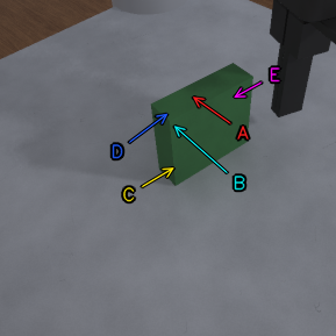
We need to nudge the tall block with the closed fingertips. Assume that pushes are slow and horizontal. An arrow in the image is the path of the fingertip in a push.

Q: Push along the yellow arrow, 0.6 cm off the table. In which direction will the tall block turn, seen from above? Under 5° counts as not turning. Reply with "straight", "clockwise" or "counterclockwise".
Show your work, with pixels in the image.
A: The push goes from (142, 186) to (172, 168).
In the image, it goes mostly right.
The center of mass is at (204, 125). Projected to the push's height, it's at (204, 149).
The push's line passes through the center of mass.
Pushing right, through the center of mass, slides it with almost no turn.
Answer: straight
